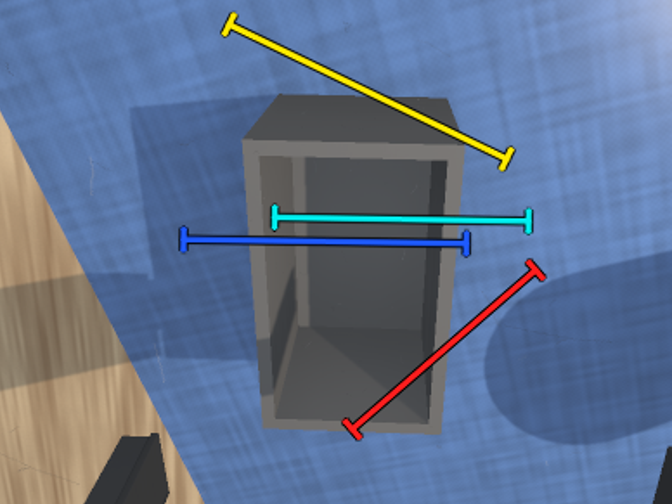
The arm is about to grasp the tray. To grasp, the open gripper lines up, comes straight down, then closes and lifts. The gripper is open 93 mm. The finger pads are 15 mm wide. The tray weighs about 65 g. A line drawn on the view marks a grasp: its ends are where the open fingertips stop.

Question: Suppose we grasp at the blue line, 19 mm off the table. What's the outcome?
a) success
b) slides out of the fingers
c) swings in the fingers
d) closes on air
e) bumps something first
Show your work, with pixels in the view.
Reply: Open fingertips: (183, 239) and (466, 243)
Way in: clear.
The fingers overlap it by 36 mm from their tips.
Width at the pads: 54 mm
Once gripped, the pads press on it head-on.
Weight: about 65 g
Center of mass: (358, 253), 2 mm horizontally from the middle of where it's gripped
The pads can hold that.
Answer: a
